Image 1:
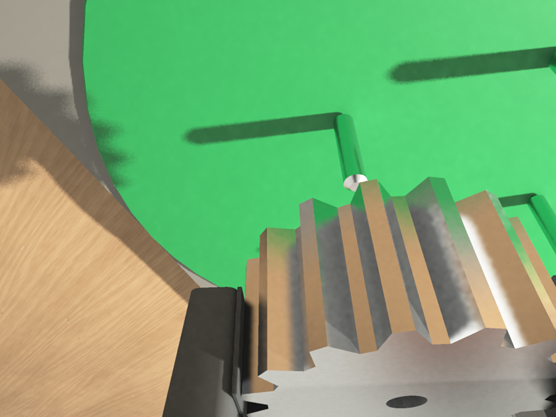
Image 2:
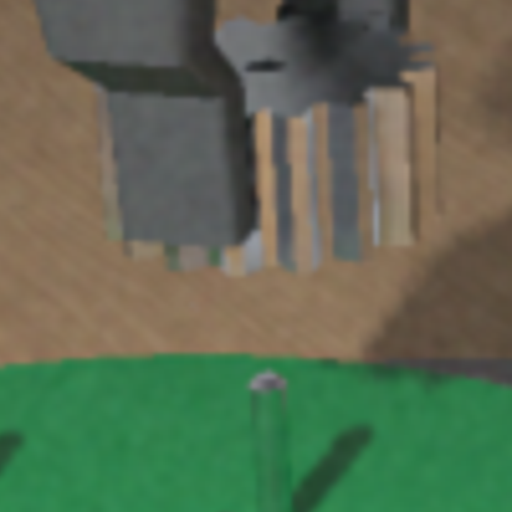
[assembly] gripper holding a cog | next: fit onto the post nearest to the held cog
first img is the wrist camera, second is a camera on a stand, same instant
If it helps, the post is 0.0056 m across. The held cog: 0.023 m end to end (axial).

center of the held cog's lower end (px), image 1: [378, 272]
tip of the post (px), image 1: [356, 186]
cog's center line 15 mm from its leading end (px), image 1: [395, 349]
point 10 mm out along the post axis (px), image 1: [362, 219]
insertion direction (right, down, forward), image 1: [-0.02, -0.75, 0.66]
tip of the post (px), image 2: [267, 375]
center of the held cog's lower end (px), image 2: [272, 218]
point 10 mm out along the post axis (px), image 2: [263, 314]
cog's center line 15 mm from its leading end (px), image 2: [267, 121]
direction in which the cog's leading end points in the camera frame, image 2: [0.09, 0.88, 0.46]
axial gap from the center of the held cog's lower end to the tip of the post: 25.6 mm
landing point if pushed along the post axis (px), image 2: [281, 378]
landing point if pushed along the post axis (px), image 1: [358, 179]

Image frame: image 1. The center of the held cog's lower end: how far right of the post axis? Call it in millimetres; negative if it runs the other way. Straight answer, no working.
0.9

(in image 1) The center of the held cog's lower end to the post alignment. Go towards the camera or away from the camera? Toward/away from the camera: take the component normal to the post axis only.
away

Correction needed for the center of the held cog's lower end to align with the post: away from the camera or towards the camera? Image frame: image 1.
away

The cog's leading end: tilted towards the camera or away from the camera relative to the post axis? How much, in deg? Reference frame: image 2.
0°

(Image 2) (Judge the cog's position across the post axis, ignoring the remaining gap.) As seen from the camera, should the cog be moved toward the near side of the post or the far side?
far
